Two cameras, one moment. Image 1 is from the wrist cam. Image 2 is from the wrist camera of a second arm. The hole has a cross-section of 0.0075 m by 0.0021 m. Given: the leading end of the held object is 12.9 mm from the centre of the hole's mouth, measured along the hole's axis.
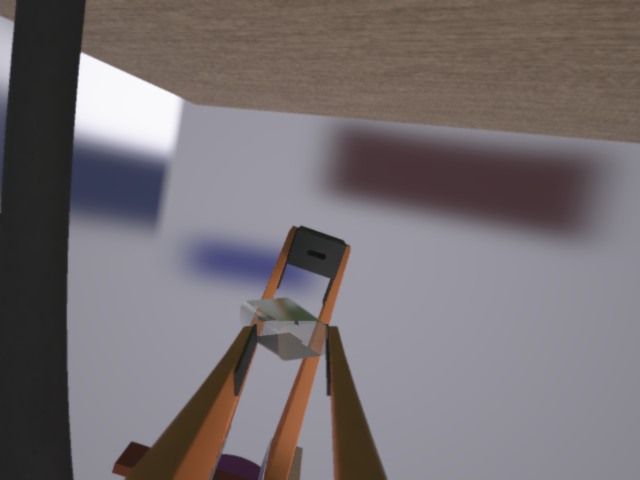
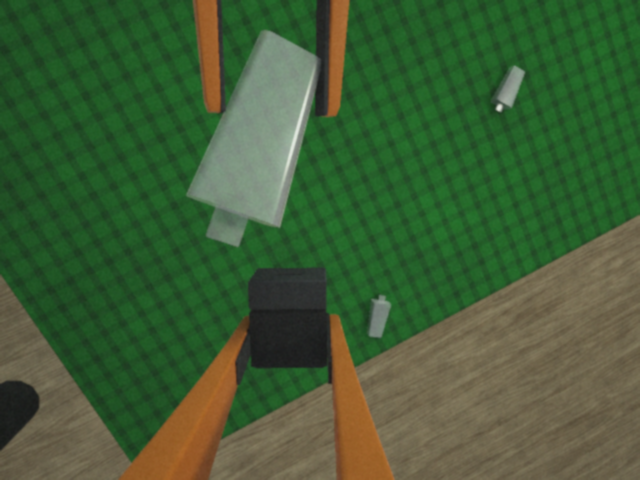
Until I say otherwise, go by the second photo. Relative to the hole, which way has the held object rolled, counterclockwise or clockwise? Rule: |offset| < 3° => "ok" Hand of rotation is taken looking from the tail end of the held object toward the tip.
Counterclockwise

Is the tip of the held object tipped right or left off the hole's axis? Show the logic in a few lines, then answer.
Tip at (222, 241)
30 mm back along its center line: (270, 104)
If it were straight, that would be at (214, 85)
The difference has a component of 55.3 px right
At about 5.14 px/mm, that's 55.3 / 5.14 = 10.8 mm
Its tail end leans asin(10.8 / 30) = 21° that way, so its tip points left
Answer: Left

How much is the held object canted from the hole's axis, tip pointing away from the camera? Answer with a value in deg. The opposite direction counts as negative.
-9

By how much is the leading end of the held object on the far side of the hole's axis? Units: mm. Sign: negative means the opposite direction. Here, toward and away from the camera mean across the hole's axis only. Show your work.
Tip at (222, 241), hole at (289, 273)
Gap along the axis ≈ 12.9 mm
Pushed straight in, it lands at (225, 303)
Its miss has a component of 25.6 px toward the camera
Scale that way ≈ 1.14 px/mm
Offset = 25.6 / 1.14 = 22.5 mm
Answer: -22.5
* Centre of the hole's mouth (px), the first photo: (316, 254)
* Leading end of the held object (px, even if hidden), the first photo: (263, 313)
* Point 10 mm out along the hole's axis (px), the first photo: (316, 257)
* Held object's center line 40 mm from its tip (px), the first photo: (301, 339)
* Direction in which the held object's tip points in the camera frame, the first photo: [-0.38, 0.00, 0.92]
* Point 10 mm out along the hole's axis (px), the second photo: (288, 236)
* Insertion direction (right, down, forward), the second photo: [0.01, 0.99, 0.16]
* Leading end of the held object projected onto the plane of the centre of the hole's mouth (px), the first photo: (267, 304)

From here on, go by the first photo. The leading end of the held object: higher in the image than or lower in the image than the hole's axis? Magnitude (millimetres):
Lower, 19.5 mm
